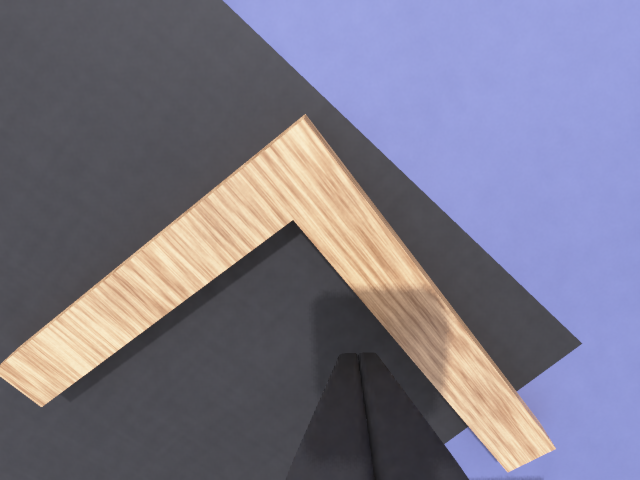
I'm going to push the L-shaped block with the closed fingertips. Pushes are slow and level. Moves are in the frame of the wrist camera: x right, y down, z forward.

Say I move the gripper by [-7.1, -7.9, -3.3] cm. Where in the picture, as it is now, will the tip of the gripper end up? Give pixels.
[97, 95]

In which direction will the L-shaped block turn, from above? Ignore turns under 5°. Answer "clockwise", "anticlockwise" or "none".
none

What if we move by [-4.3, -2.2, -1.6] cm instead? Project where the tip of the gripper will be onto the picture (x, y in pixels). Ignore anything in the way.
[219, 304]

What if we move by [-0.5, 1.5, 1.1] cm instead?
[342, 395]
